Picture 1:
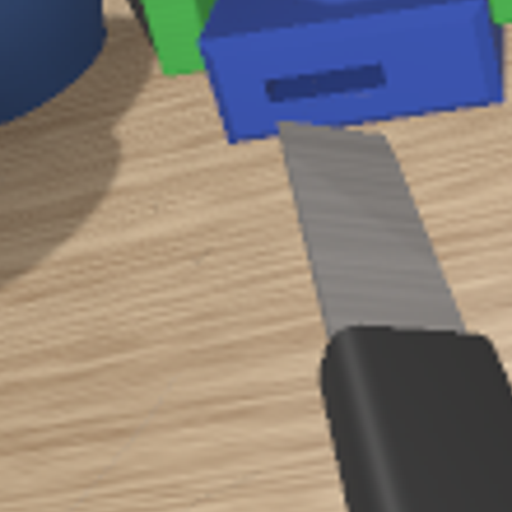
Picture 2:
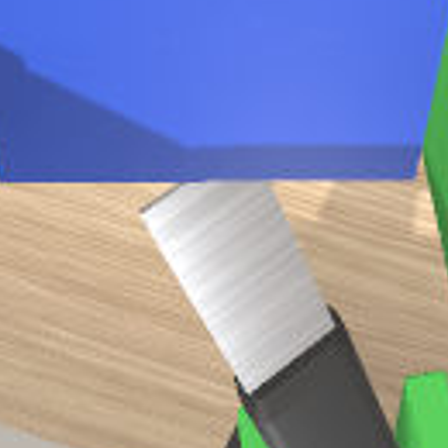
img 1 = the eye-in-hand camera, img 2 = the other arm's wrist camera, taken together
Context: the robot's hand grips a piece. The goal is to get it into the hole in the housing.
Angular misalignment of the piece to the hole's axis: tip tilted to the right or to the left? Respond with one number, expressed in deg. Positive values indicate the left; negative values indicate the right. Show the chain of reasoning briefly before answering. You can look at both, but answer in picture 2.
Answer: Tip at (195, 174)
50 mm back along its center line: (294, 363)
If it were straight, that would be at (197, 370)
The difference has a component of 96.9 px to the right
At about 7.28 px/mm, that's 96.9 / 7.28 = 13.3 mm
Its rear end leans asin(13.3 / 50) = 15° that way, so its tip points to the left
Answer: 15

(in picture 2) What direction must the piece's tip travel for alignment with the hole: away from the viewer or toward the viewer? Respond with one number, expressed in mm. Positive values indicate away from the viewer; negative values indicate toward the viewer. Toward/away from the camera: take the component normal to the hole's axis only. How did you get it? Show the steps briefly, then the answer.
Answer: Picture 2: tip at (195, 174), hole at (170, 108)
Picture 1: tip at (331, 129), hole at (325, 83)
Let g be the gap along the axis, d the offset away from picture 2's camera, and s the offset to the right in picture 2
s ≈ 2.5 mm
In picture 2 it looks 6.5 mm out along the axis: 0.5 g - 0.86 d + 0.02 s = 6.5
In picture 1 it looks 5.5 mm out along the axis: 0.49 g + 0.8 d - 0.35 s = 5.5
Solving: g = 13.0 mm, d = 0.0 mm
Answer: 0.0

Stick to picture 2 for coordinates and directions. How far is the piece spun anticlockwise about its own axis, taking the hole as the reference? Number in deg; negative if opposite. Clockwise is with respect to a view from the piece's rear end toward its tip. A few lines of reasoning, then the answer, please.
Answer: Across its tip, its midline runs from (140, 212) to (248, 137)
Matched to the hole, that would run from (135, 183) to (255, 164)
So it's rolled about 26° clockwise
Answer: -26
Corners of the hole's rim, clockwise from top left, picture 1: (263, 80), (381, 63), (387, 85), (269, 103)
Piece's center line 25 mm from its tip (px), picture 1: (364, 230)
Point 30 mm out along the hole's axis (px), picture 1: (292, 206)
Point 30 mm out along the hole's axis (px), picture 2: (175, 252)
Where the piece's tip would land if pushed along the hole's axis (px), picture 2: (194, 106)
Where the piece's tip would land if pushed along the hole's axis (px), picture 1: (343, 81)
